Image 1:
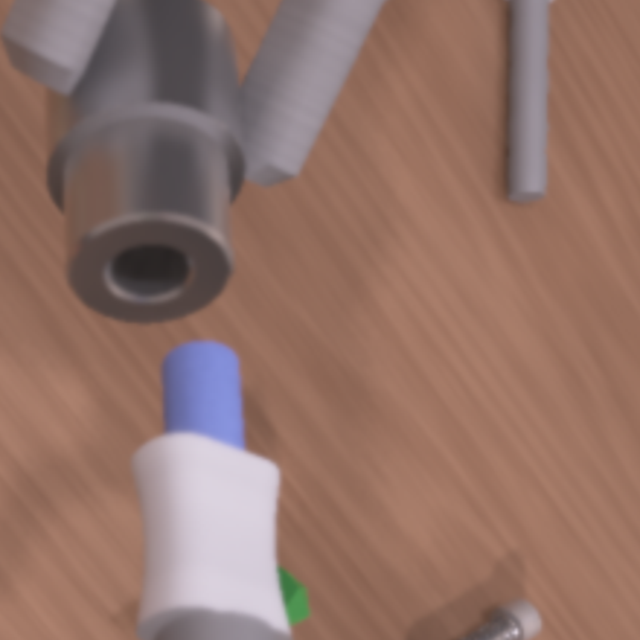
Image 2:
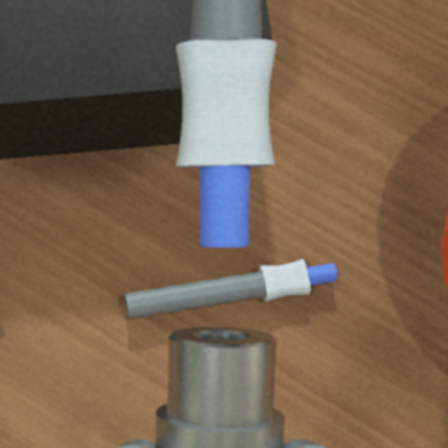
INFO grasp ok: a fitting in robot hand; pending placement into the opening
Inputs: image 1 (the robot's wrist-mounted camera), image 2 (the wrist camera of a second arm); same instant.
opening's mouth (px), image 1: [149, 273]
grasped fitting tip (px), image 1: [199, 362]
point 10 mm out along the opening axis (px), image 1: [153, 373]
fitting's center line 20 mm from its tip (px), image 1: [212, 595]
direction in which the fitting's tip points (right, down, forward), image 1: [0.00, -0.90, 0.45]
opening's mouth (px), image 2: [222, 335]
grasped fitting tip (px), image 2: [224, 246]
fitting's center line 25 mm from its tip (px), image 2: [226, 30]
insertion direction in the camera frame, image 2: [-0.01, 0.98, 0.18]
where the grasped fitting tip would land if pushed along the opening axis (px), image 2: [221, 341]
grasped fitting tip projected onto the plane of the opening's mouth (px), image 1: [192, 243]
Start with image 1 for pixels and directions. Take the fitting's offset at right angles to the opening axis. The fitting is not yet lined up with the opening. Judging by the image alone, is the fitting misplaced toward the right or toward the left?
Toward the right
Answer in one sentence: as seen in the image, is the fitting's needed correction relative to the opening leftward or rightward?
Its needed correction is leftward.
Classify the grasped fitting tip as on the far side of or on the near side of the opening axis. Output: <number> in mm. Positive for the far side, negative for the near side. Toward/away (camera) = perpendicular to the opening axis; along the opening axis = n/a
-3.4
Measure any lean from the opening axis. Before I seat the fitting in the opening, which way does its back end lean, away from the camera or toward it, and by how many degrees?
Away from the camera, by 2.0 degrees.
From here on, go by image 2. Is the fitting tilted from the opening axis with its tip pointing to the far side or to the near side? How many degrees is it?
near side, 1.5°
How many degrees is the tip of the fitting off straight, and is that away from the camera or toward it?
1.5°, toward the camera
